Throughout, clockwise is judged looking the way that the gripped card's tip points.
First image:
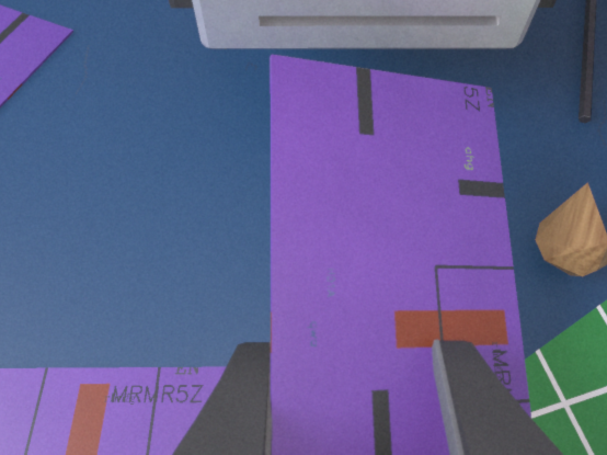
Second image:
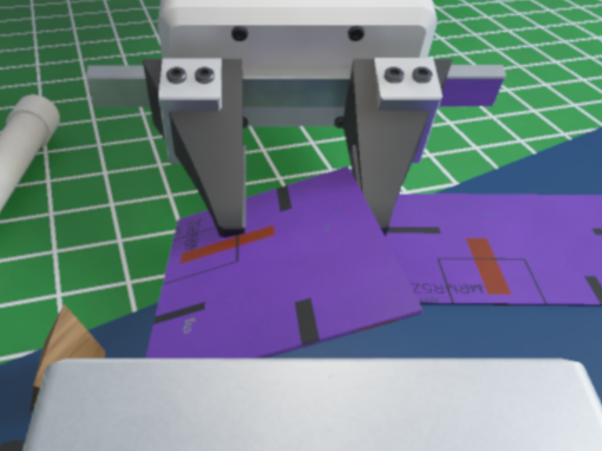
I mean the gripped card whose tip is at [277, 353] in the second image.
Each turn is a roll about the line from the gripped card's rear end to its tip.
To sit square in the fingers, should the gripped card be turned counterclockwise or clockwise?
Counterclockwise
